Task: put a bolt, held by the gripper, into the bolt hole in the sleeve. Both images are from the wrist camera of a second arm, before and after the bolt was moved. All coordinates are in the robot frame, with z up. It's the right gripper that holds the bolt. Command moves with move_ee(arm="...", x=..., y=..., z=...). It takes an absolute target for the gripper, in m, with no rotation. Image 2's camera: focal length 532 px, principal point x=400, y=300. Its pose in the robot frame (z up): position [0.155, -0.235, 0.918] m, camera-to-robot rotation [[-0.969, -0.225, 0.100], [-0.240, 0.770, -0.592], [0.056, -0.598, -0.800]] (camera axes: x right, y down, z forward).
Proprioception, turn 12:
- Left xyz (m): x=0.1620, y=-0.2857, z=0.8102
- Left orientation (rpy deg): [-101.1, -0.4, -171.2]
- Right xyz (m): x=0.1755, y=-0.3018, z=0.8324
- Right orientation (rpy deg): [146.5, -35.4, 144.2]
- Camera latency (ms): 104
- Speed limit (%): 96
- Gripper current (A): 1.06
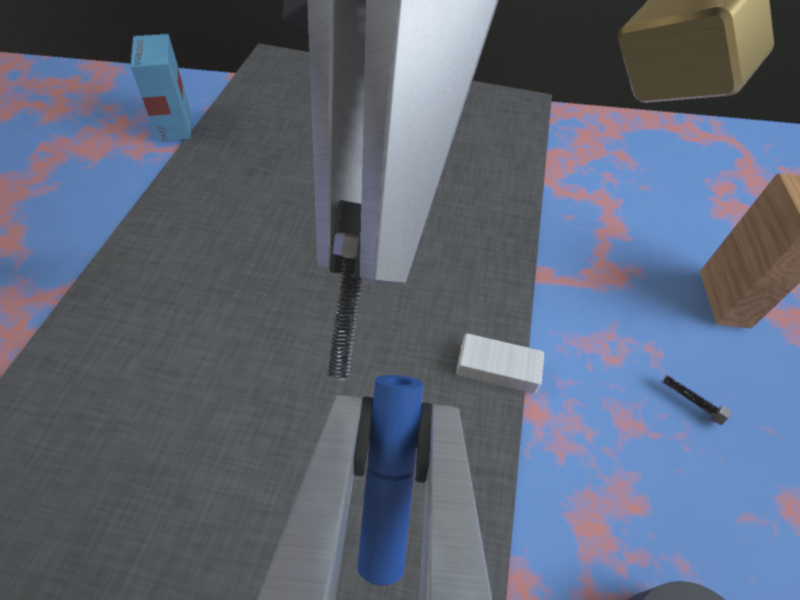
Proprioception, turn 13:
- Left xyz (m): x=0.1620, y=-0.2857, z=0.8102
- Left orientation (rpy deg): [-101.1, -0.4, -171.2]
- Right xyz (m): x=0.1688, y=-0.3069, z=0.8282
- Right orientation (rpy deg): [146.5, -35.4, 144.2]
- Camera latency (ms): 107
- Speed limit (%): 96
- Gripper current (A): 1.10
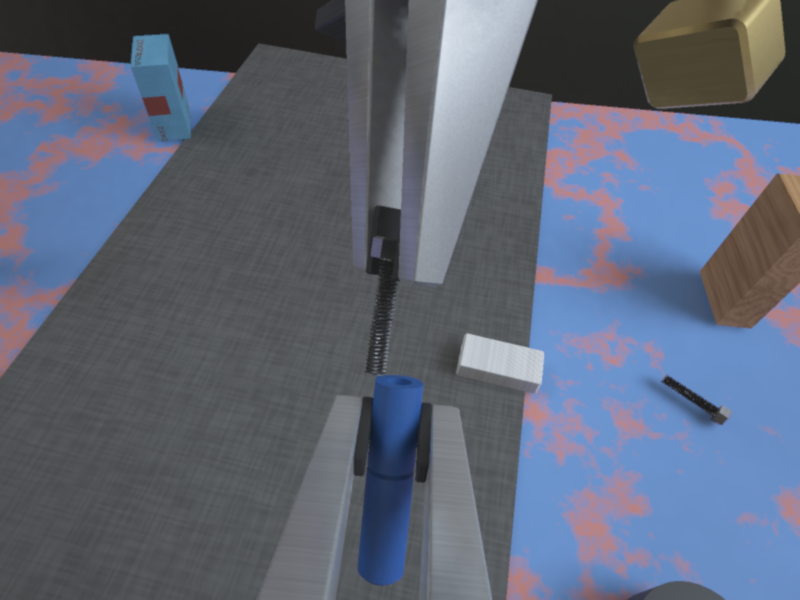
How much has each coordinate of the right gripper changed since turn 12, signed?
x=-0.0067, y=-0.0051, z=-0.0042
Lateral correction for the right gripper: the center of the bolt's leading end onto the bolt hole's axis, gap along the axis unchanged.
move_ee(arm="right", x=0.1629, y=-0.3054, z=0.8307)
